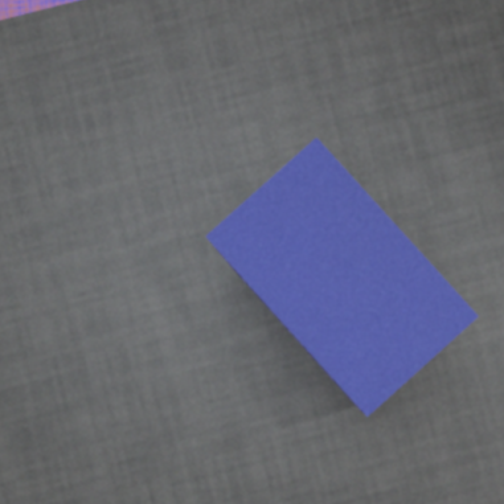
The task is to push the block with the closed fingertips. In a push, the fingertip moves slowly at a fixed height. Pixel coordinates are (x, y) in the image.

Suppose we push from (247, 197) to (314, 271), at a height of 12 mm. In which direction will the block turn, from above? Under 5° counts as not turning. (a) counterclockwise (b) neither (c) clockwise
b
